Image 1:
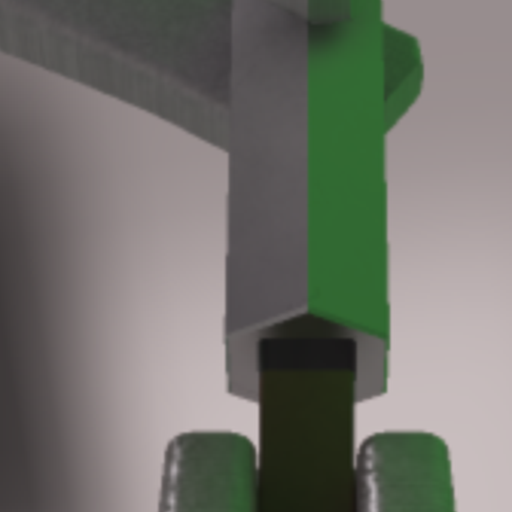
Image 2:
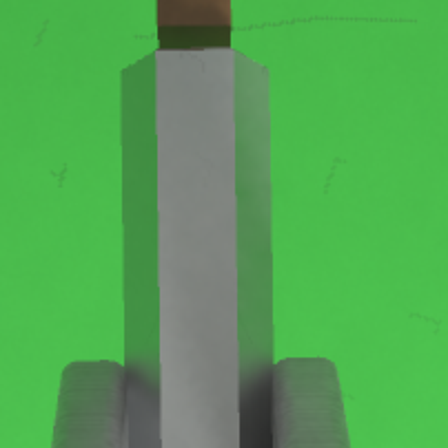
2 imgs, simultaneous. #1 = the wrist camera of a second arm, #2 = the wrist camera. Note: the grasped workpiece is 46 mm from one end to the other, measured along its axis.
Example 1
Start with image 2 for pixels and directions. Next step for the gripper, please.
It's lined up and straight, so push it straight on.
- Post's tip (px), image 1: (307,398)
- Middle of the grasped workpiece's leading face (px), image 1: (307,368)
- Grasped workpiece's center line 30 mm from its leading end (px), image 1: (307,51)
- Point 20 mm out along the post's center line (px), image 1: (307,177)
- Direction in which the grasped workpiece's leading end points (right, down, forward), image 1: [0.00, 0.86, -0.51]
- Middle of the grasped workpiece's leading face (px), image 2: (194,67)
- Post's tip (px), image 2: (194,37)
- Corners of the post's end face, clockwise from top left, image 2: (156,25), (231,24), (230,48), (158,49)
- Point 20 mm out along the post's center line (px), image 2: (197,265)
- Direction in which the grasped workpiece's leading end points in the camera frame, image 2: [-0.01, -1.00, 0.01]
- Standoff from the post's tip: 2.6 mm
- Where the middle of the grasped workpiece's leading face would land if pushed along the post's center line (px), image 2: (194,37)
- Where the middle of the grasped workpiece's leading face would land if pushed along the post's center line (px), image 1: (307,398)
